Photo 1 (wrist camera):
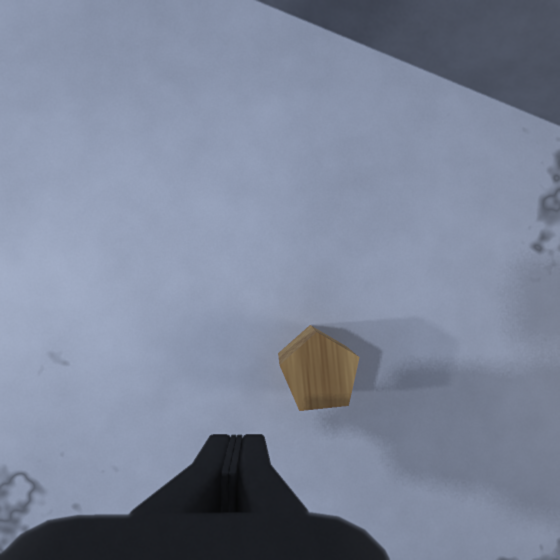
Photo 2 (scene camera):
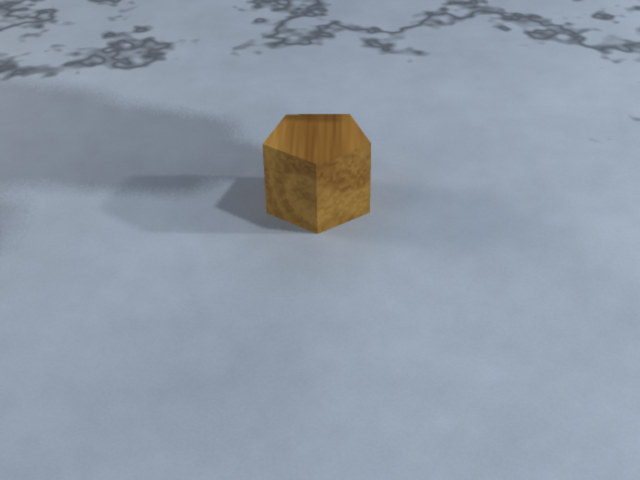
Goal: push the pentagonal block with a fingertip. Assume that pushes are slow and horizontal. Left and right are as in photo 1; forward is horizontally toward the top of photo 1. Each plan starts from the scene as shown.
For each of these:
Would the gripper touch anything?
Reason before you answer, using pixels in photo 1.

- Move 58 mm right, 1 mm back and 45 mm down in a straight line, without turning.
Path of the gripper's tip: (236, 467) to (376, 416)
Height above the table: 83 mm to 38 mm
Nothing is in the way.
Answer: No.

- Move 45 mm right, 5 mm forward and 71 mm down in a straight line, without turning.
Path of the gripper's tip: (236, 467) to (336, 385)
Height above the table: 83 mm to 12 mm
After 65 mm, a finger hits the pentagonal block at (321, 408).
Answer: Yes.

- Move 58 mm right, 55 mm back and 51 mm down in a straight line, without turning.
Path of the gripper's tip: (236, 467) to (372, 529)
Height above the table: 83 mm to 32 mm
Nothing is in the way.
Answer: No.

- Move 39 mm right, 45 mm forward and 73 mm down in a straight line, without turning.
Path of the gripper's tip: (236, 467) to (324, 308)
Height above the table: 83 mm to 11 mm
After 71 mm, a finger hits the pentagonal block at (311, 355).
Answer: Yes.

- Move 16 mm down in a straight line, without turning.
Path of the gripper's tip: (236, 467) to (240, 444)
Height above the table: 83 mm to 67 mm
Nothing is in the way.
Answer: No.
